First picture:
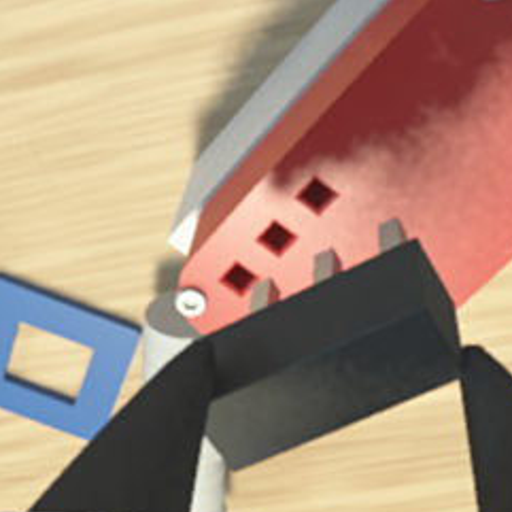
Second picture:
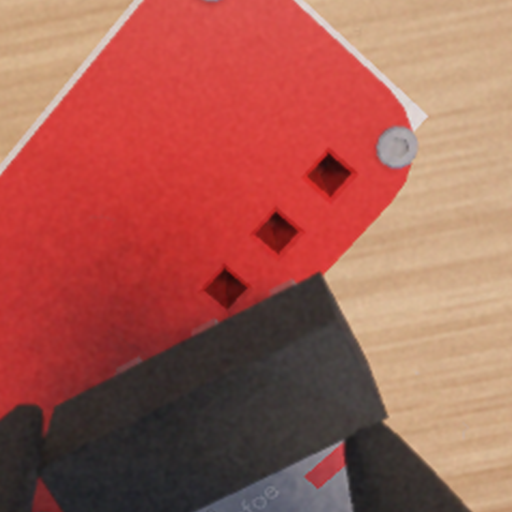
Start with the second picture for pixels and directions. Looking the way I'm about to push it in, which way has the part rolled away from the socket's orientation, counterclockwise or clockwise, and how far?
Clockwise, 20.9°.

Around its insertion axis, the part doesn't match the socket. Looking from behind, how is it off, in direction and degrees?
Clockwise by 20.9°

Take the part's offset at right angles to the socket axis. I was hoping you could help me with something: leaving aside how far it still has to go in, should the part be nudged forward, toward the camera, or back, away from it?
forward

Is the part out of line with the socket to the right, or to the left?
left

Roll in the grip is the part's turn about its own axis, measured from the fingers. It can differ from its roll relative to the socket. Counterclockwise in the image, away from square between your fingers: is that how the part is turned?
Yes

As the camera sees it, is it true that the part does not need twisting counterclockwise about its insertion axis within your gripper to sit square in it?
Yes
